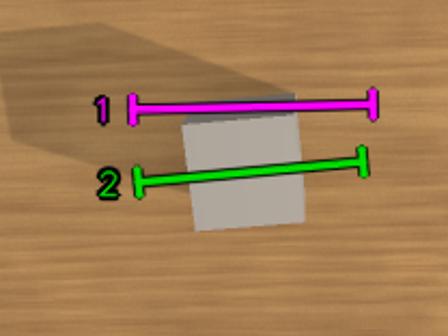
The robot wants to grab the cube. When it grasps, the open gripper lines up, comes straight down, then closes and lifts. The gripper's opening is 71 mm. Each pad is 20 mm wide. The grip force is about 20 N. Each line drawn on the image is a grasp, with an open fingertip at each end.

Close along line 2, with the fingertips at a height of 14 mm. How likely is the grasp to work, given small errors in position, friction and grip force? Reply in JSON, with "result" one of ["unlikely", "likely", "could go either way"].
{"result": "likely"}
